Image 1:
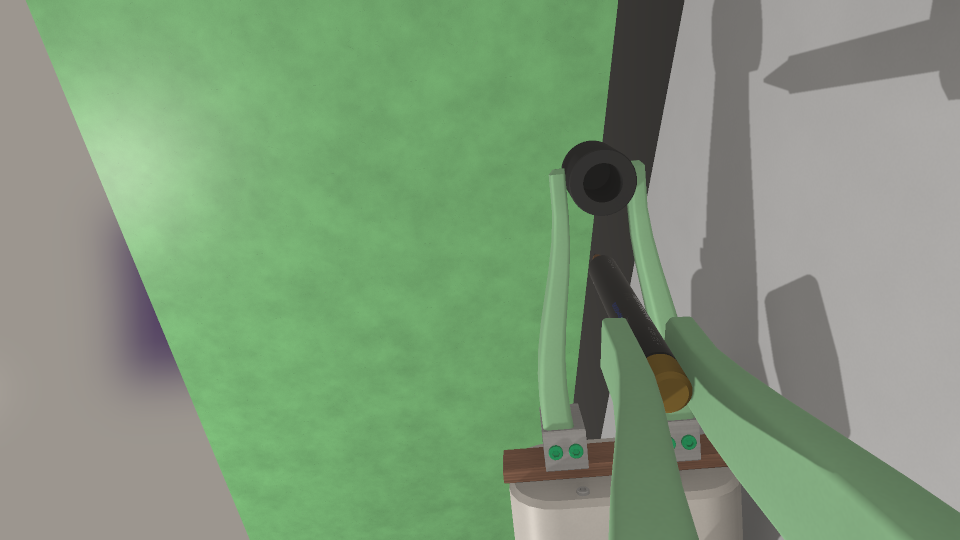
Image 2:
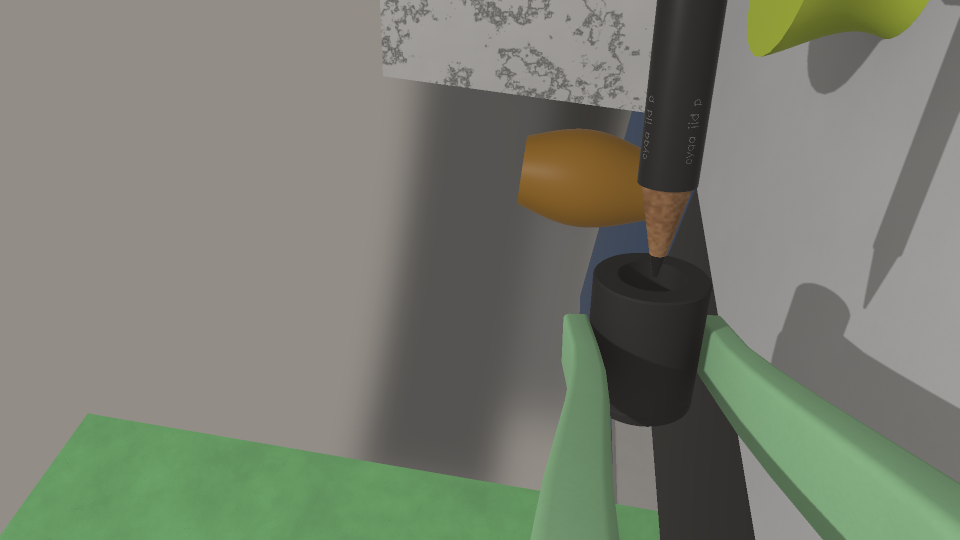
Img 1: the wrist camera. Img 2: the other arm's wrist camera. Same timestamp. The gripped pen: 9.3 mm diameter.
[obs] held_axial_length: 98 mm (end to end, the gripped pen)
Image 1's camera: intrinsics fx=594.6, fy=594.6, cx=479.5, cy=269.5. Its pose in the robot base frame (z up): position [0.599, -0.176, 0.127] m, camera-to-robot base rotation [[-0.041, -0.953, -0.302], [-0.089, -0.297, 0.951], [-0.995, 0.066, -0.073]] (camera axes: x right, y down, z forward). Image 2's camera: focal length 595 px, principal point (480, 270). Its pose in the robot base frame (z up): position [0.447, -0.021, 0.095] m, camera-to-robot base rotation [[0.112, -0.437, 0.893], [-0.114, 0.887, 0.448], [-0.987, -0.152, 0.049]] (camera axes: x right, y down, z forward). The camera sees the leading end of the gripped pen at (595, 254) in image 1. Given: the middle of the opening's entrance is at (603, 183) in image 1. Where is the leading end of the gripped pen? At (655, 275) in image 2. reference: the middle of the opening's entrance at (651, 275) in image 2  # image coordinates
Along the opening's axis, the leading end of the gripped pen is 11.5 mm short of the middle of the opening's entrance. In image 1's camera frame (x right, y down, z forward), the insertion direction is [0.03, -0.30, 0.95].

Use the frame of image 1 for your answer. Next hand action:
Shift the gripped pen 3.1 mm right and 23.6 mm up in the image. Then slide it straight in.
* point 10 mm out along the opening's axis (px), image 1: (607, 187)
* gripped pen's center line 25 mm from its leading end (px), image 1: (607, 277)
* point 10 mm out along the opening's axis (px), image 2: (657, 232)
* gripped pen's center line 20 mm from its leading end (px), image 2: (670, 159)
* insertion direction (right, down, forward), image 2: [0.01, 0.90, 0.44]
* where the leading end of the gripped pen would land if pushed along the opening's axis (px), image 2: (647, 333)
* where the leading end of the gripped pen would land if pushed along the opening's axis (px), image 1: (590, 246)
